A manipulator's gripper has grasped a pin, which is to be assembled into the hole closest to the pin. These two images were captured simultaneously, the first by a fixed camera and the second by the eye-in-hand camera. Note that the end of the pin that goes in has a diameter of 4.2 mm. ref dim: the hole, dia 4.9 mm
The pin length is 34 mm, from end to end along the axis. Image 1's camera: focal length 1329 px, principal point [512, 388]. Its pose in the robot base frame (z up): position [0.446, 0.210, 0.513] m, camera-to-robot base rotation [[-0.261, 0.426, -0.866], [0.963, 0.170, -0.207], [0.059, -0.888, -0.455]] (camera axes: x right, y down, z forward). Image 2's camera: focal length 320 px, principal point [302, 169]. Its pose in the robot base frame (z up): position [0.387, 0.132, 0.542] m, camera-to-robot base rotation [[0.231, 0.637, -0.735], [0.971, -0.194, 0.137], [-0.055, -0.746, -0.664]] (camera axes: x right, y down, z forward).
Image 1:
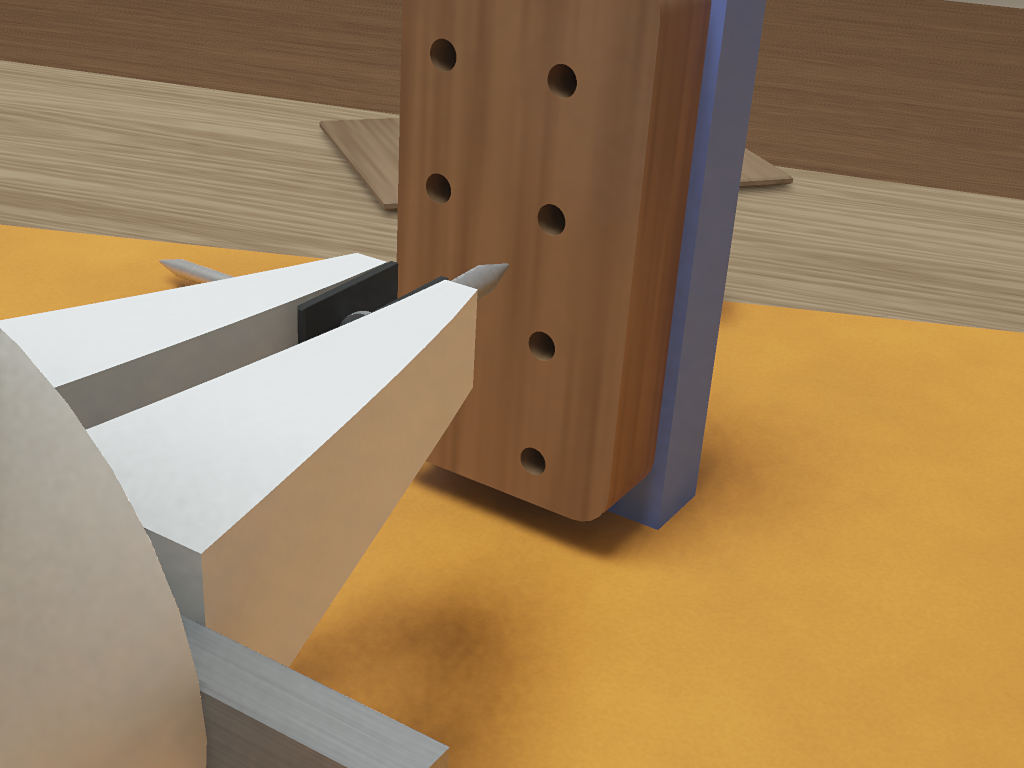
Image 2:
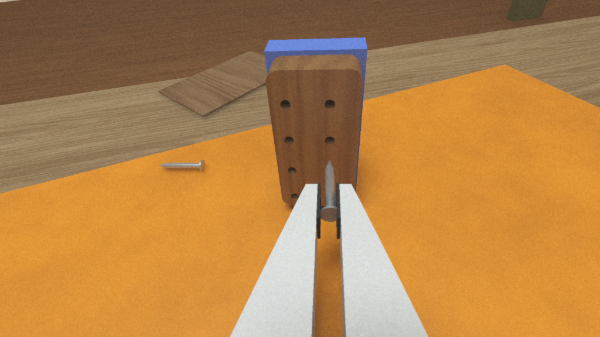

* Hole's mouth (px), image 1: [551, 220]
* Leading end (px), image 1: [507, 265]
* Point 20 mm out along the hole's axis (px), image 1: [475, 257]
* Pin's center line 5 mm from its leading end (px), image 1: [488, 276]
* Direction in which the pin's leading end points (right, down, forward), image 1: [0.52, -0.38, 0.76]
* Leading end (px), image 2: [329, 161]
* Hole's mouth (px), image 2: [329, 140]
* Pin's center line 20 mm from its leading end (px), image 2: [329, 190]
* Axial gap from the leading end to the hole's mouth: 11.7 mm
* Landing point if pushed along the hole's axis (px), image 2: [329, 146]
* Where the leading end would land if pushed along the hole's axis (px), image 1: [549, 243]
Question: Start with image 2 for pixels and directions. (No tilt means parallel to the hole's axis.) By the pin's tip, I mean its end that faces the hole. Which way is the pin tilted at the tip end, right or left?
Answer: Left
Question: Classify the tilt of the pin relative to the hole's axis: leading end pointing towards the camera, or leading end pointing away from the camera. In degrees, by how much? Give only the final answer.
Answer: 1° towards
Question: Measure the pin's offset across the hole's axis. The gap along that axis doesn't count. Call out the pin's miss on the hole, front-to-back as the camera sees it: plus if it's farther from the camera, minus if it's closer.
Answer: +3.8 mm
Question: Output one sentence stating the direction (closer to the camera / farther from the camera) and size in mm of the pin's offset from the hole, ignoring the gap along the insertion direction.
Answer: The pin is 3.8 mm farther from the camera.
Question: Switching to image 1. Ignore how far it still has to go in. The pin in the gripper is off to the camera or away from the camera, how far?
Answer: Away from the camera, 2.2 mm.
